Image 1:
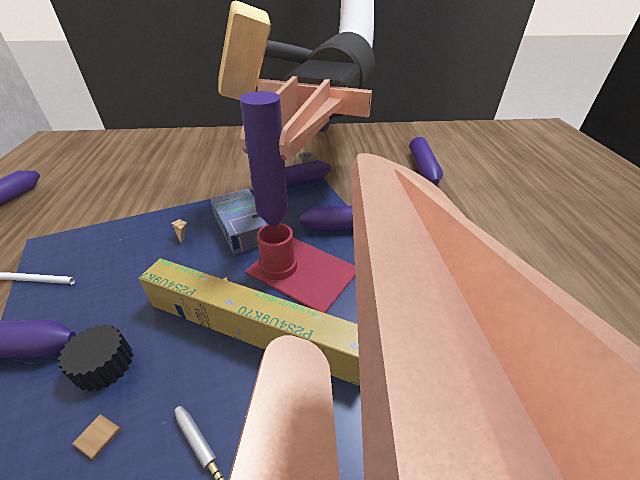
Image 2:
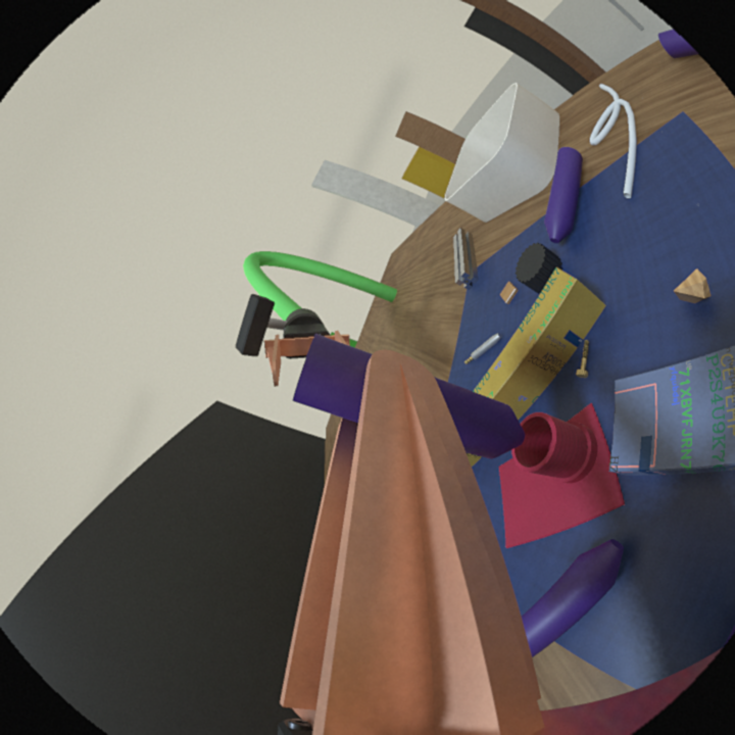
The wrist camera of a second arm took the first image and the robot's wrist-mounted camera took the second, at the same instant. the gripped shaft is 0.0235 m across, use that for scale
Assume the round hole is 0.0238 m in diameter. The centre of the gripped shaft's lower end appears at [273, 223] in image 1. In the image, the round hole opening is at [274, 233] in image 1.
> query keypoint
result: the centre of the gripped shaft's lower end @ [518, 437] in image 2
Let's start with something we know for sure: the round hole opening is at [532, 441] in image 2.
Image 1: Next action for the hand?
It's lined up and straight, so push it straight in.
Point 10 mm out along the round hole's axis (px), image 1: [273, 223]
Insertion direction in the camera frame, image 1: [0.00, 0.76, 0.65]
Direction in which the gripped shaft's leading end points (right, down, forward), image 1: [0.00, 0.76, 0.65]
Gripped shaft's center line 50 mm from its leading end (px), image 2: [421, 407]
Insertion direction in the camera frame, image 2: [0.93, 0.33, 0.18]
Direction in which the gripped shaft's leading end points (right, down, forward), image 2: [0.93, 0.33, 0.18]
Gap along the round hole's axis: 9.7 mm
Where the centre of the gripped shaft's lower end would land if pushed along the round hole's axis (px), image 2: [532, 441]
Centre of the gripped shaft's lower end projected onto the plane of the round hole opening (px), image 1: [274, 233]
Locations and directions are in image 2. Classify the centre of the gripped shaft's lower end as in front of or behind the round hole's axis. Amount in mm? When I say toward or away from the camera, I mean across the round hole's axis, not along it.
0.0 mm
